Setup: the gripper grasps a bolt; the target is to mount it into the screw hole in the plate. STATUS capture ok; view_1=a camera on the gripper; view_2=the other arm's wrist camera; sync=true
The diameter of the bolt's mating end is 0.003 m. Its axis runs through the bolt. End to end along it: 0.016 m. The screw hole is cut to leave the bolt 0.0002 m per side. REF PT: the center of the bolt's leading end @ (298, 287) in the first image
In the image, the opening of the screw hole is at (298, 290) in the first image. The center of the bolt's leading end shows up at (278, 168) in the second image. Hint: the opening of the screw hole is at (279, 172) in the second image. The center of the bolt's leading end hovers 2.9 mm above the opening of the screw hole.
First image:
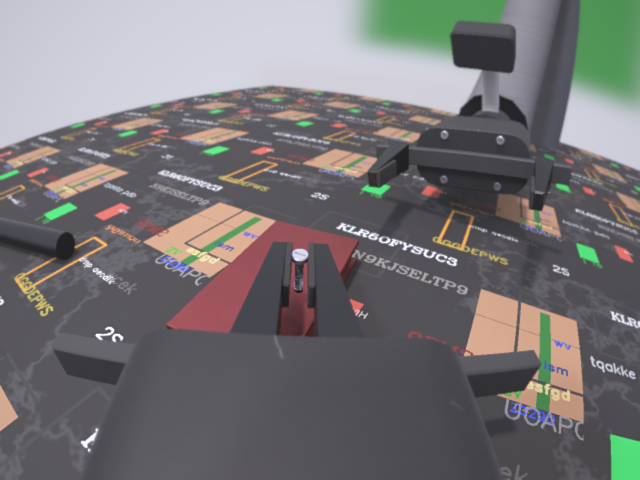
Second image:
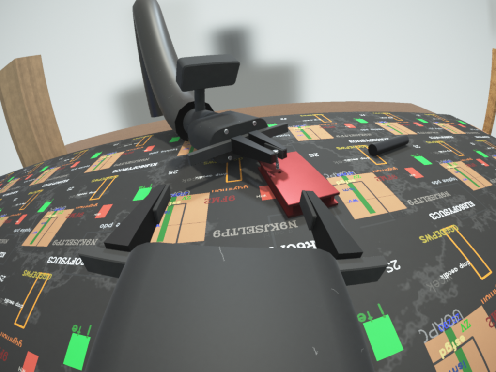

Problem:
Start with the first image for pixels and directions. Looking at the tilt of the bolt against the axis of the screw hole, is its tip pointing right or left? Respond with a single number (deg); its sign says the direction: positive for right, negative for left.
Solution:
0
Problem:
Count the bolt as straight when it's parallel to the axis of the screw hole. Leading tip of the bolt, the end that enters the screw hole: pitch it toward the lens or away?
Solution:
Toward the lens
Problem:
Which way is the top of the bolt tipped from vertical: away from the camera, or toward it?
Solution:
toward
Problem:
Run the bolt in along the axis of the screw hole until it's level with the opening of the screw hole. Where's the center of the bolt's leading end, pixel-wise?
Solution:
(298, 293)
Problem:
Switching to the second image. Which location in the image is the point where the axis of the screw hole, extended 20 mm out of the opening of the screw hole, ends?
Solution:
(278, 151)
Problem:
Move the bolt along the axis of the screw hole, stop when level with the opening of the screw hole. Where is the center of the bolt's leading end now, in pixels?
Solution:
(278, 171)
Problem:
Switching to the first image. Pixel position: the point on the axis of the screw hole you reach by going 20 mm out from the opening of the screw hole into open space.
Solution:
(300, 243)
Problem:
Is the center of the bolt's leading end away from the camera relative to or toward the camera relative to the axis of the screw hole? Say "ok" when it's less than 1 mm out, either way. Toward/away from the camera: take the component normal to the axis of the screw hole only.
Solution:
toward
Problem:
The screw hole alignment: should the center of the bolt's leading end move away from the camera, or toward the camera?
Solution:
away
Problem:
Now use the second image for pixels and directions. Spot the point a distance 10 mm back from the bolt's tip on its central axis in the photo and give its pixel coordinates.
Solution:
(276, 157)
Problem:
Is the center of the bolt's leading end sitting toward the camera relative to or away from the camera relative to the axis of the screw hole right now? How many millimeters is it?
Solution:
1.7 mm away
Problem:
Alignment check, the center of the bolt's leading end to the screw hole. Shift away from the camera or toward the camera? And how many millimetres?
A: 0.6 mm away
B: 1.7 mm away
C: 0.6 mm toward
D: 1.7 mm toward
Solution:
D
